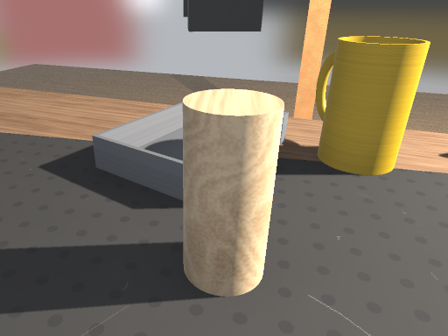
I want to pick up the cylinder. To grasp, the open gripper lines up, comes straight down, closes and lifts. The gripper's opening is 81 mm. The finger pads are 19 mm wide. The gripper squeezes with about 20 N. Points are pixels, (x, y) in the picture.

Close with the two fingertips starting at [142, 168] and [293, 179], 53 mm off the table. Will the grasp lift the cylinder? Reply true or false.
true
